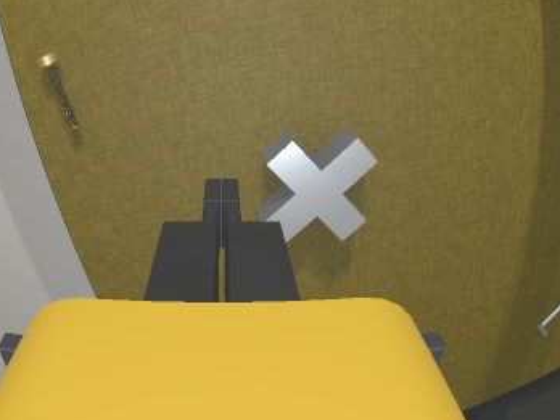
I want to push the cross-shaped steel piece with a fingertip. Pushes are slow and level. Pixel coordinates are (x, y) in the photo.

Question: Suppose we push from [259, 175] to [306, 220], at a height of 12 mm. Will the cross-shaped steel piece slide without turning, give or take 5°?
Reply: No.
